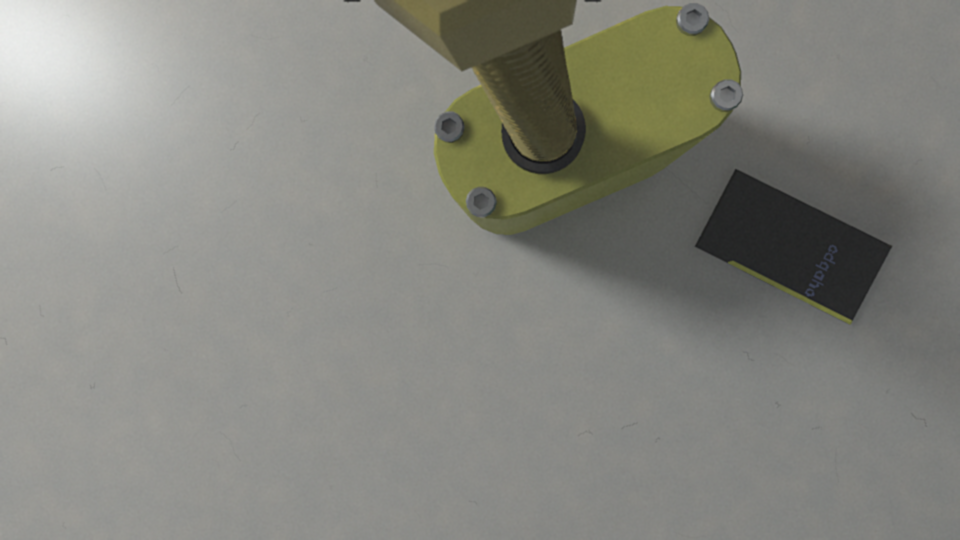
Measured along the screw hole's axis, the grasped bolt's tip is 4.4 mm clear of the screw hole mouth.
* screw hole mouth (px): [543, 129]
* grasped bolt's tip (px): [544, 130]
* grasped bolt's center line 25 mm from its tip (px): [528, 86]
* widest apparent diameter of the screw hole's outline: 70 px
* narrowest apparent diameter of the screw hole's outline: 68 px
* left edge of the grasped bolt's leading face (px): [513, 131]
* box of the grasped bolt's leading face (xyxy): [513, 98, 576, 161]
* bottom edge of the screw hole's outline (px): [543, 164]
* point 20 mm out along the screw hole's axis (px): [547, 102]
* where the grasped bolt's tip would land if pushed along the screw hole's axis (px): [543, 135]
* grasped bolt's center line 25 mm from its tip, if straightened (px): [550, 93]
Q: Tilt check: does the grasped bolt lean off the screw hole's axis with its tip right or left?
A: right
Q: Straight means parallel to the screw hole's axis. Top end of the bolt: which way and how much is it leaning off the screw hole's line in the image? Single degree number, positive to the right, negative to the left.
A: -7°
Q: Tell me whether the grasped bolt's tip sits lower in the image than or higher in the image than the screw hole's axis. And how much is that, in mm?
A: lower, 1 mm
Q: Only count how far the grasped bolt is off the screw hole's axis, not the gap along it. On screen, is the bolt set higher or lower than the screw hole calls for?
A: lower
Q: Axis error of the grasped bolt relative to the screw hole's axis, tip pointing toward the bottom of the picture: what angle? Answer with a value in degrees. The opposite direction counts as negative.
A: 3
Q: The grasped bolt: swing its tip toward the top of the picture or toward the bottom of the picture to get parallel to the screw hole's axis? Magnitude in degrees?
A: up, 3 degrees
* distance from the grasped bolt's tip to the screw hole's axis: 1 mm
